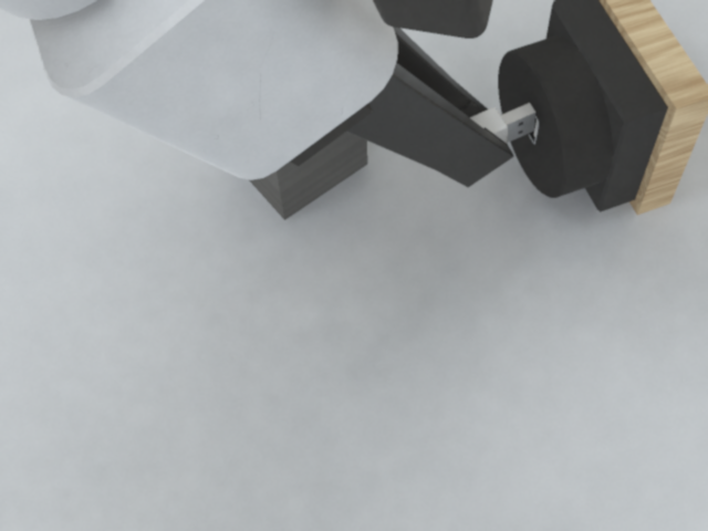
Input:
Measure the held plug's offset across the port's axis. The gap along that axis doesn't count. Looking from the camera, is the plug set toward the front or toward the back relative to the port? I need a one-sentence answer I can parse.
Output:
It is set toward the front.

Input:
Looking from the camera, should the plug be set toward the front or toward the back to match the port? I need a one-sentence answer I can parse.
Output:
It should be set toward the back.

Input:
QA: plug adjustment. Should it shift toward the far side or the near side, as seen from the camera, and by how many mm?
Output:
Far side, 7.7 mm

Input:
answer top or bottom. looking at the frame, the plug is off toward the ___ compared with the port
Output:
top

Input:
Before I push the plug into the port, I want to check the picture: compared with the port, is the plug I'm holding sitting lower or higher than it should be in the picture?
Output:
higher

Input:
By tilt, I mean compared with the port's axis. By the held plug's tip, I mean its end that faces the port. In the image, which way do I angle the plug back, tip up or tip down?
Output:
Tip down
